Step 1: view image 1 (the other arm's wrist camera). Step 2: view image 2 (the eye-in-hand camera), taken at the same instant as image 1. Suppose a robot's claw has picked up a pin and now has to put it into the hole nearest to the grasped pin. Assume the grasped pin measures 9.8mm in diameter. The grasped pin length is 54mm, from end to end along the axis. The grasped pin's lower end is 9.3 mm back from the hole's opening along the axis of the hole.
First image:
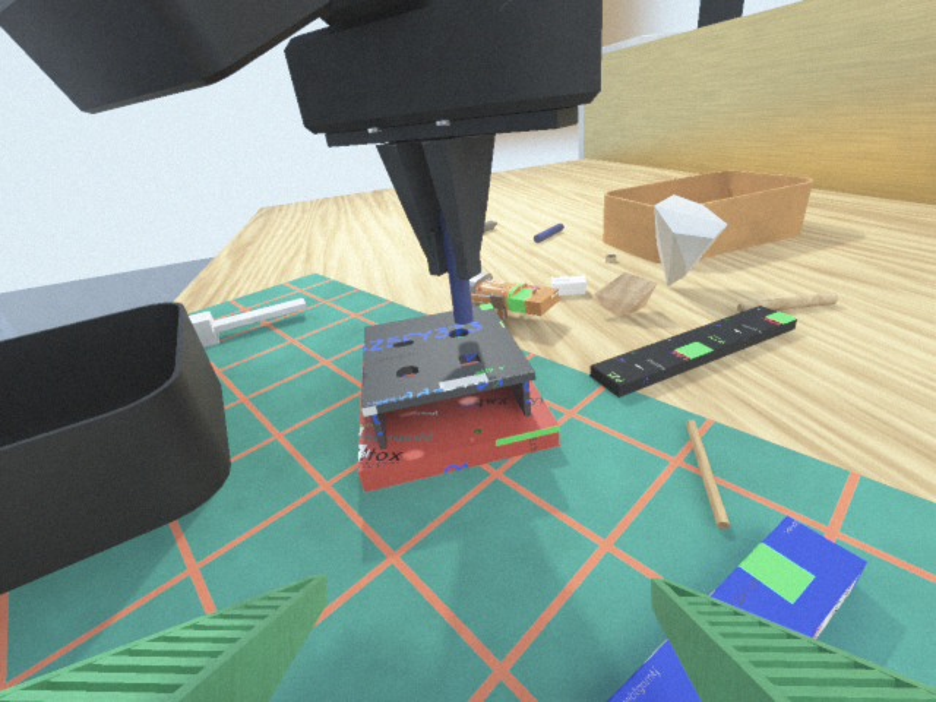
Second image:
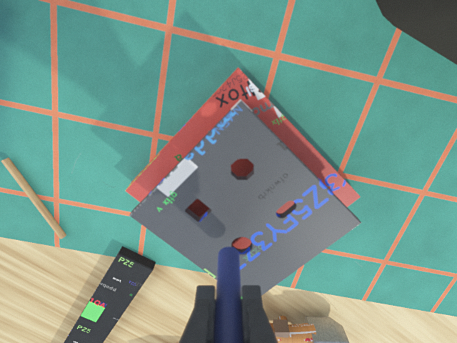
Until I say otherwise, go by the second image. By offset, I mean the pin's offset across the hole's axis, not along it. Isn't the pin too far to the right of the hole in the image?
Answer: No
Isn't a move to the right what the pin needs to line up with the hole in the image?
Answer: Yes
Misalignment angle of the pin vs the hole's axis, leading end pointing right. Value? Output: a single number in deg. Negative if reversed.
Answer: 0.2
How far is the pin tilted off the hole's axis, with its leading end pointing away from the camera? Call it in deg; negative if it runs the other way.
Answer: -0.8
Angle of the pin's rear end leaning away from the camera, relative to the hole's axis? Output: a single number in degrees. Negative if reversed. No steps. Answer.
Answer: 0.8
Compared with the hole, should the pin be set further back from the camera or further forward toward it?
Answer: Further back
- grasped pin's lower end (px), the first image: [464, 320]
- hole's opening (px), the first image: [458, 333]
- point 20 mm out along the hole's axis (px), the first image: [453, 297]
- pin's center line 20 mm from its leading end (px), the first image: [459, 282]
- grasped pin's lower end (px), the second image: [228, 255]
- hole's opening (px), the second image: [241, 246]
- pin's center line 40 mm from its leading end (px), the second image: [228, 338]
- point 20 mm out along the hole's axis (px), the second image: [243, 276]
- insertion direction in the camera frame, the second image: [0.00, -0.39, 0.92]
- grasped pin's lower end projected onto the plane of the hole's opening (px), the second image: [228, 242]
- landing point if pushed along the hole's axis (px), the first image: [466, 337]
